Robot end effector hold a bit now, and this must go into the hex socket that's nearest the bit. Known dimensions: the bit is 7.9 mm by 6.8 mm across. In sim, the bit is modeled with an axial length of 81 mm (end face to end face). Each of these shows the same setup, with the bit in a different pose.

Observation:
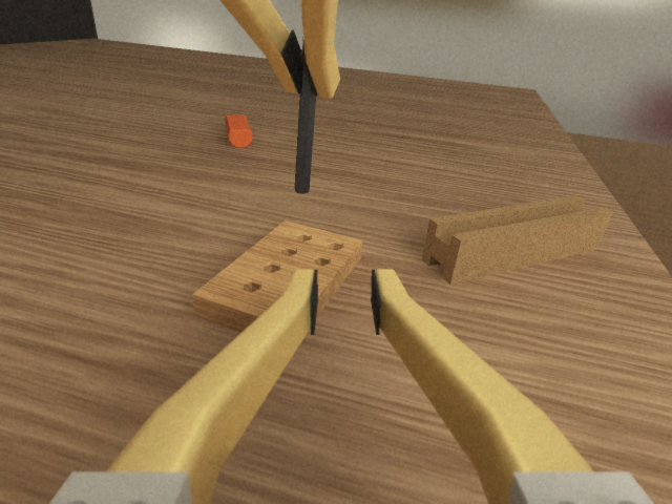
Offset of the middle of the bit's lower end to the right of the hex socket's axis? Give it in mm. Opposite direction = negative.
-2
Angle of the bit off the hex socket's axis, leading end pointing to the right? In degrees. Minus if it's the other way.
-2
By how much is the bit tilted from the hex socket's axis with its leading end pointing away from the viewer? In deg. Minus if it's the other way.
-2

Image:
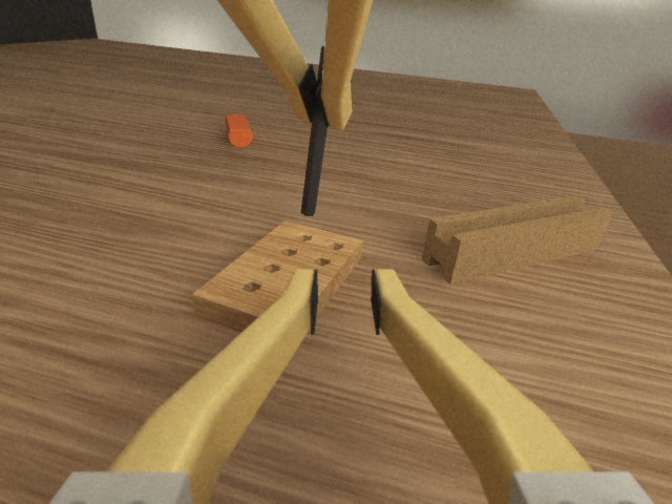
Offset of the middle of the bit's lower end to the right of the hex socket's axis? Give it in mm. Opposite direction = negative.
2
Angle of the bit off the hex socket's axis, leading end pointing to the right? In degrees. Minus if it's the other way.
-5
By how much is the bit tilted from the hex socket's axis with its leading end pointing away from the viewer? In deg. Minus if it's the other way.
3
